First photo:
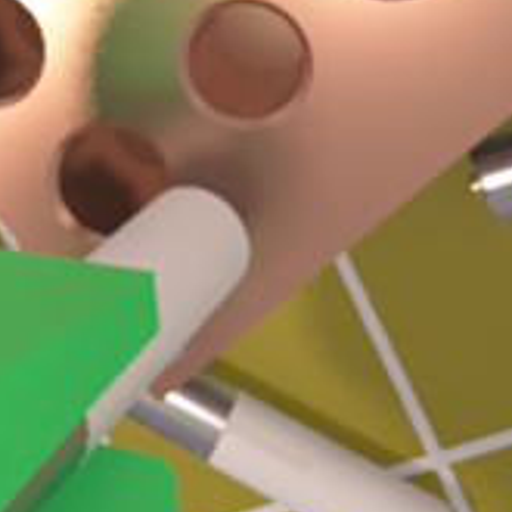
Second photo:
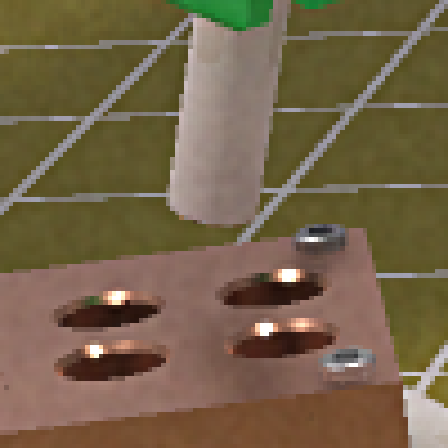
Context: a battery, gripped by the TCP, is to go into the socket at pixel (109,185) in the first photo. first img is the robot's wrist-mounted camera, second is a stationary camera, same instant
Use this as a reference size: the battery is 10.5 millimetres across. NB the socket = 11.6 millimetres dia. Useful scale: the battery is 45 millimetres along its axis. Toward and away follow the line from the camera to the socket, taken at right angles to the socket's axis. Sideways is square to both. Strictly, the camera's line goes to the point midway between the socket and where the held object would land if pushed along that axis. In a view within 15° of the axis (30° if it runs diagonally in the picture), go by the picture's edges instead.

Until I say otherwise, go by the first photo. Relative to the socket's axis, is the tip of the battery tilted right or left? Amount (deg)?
Right, 10°
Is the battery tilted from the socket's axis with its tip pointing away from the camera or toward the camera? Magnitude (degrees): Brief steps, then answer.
Tip at (197, 239)
10 mm back along its center line: (151, 284)
If it were straight, that would be at (181, 276)
The difference has a component of 24.5 px away from the camera
At about 10.92 px/mm, that's 24.5 / 10.92 = 2.2 mm
Its back end leans asin(2.2 / 10) = 13° that way, so its tip points toward the camera
=> Toward, 13°
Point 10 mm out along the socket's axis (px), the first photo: (86, 214)
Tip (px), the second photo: (211, 210)
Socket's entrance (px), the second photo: (273, 289)
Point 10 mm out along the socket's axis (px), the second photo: (261, 204)
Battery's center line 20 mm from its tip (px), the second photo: (236, 45)
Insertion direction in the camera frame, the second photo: [0.10, 0.88, 0.46]
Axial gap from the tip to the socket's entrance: 7.6 mm
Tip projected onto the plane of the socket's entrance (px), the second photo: (220, 273)
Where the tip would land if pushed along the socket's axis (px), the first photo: (208, 215)
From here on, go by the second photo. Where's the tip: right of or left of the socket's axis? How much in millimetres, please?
Left, 5.8 mm
